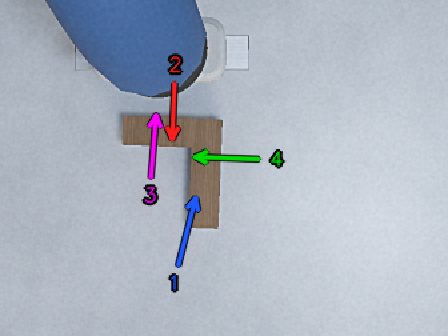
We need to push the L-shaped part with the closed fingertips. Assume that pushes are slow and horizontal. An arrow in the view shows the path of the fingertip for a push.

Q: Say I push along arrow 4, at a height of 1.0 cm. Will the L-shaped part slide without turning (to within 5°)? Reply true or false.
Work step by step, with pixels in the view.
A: The push goes from (258, 159) to (195, 156).
In the view, it goes mostly left.
The center of mass is at (187, 156).
The push's line passes through the center of mass.
Pushing left, through the center of mass, slides it with almost no turn.
Answer: true
